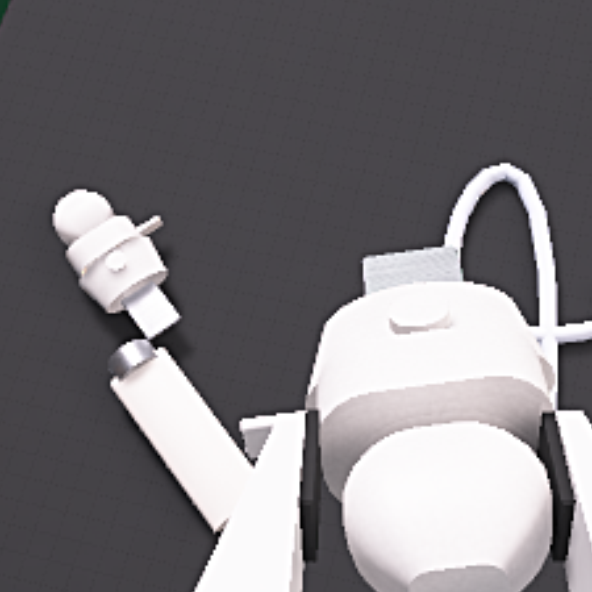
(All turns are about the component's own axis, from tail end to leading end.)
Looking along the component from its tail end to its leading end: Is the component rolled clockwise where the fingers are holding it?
no
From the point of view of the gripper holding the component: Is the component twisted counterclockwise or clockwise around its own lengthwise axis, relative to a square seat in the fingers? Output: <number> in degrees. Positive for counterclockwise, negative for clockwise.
7
